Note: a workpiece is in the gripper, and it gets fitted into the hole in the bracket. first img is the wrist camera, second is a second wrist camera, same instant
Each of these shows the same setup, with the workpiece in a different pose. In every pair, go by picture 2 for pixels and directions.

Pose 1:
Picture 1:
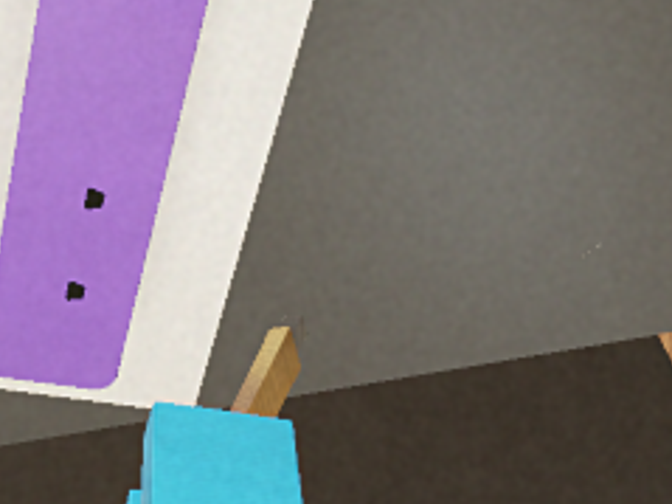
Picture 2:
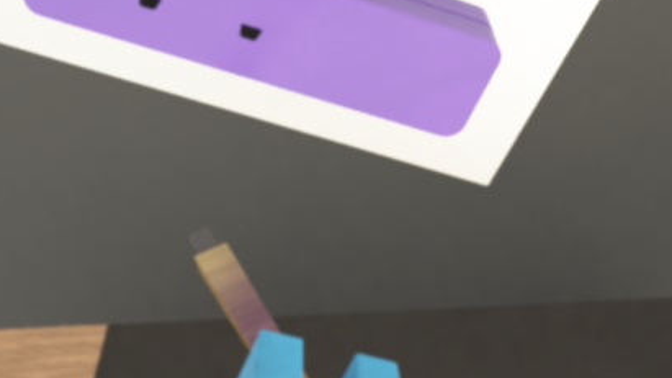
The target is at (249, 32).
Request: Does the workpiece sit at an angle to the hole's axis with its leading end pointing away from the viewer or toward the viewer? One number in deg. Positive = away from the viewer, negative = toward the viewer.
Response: 19

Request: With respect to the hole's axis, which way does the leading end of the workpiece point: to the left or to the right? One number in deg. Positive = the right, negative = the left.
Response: -20

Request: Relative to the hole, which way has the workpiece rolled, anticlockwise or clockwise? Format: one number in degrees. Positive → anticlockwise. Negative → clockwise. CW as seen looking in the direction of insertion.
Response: 31

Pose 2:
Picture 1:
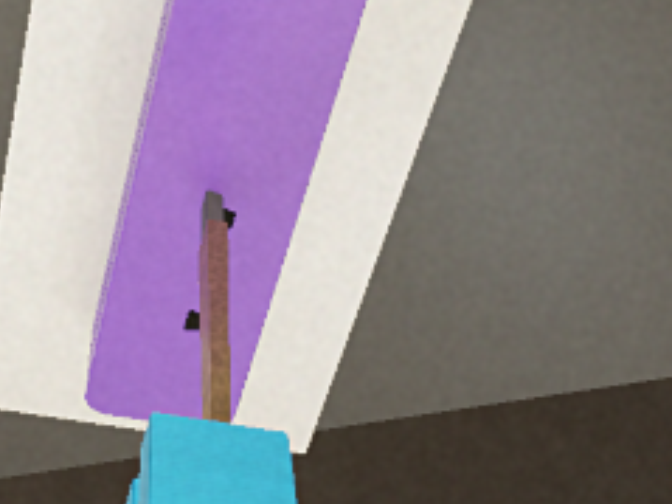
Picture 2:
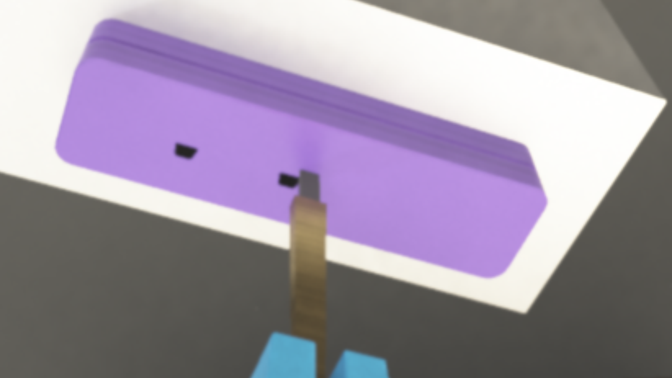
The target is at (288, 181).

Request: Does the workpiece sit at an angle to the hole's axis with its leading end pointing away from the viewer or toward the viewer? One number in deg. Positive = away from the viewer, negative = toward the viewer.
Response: 0

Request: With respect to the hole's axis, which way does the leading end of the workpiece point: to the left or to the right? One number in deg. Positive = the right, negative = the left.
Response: 0

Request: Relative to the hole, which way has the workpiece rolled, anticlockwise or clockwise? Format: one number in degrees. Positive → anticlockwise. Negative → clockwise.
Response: 0

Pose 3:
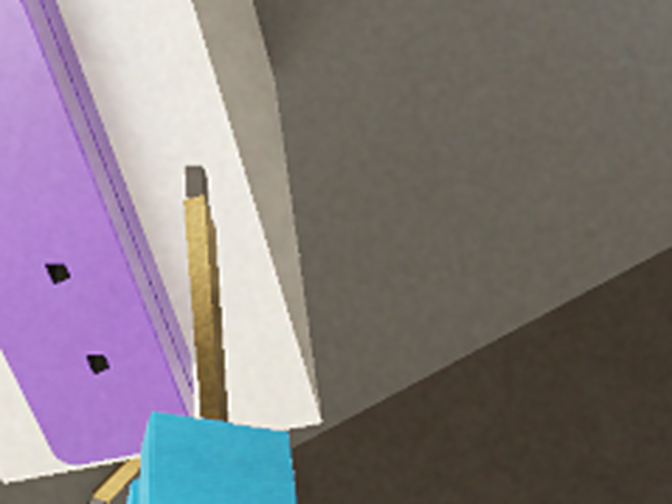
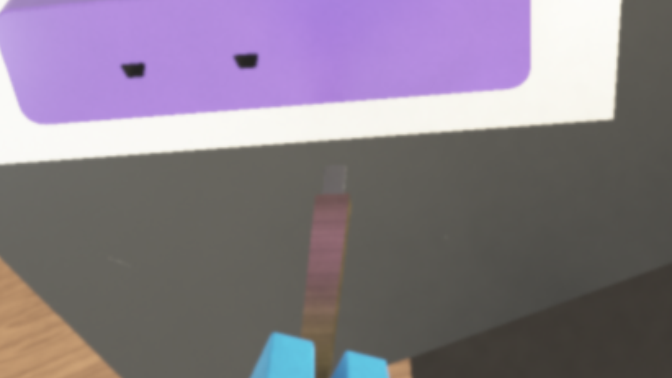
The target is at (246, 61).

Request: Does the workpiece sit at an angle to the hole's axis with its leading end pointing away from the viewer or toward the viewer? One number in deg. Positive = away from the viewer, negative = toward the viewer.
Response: -2

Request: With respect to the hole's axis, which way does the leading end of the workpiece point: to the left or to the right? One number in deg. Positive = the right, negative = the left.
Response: 4

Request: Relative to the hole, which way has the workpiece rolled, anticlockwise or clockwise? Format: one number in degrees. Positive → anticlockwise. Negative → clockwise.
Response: 1
